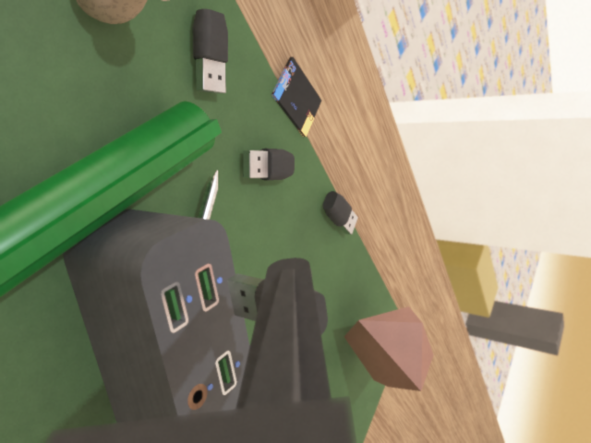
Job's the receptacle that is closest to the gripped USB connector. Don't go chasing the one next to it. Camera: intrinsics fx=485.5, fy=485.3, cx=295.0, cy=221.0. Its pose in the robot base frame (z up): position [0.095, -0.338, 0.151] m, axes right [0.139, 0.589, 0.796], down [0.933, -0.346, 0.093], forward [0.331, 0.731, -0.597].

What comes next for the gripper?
It's lined up and straight, so slide it straight in.
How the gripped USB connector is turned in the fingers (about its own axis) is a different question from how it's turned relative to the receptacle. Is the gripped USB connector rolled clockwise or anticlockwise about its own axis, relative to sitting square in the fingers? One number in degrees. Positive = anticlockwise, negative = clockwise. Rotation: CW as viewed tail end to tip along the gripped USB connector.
0
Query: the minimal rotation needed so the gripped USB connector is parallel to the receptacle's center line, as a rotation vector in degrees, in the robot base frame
[0, 0, 0]
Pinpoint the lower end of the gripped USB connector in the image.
(235, 294)
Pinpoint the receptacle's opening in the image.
(207, 287)
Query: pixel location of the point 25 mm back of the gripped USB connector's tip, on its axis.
(303, 311)
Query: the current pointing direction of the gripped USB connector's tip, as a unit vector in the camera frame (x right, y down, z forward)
[-0.80, -0.09, 0.60]
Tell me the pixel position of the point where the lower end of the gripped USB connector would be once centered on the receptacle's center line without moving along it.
(235, 294)
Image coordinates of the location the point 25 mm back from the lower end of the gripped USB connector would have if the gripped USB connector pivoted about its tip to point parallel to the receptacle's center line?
(303, 311)
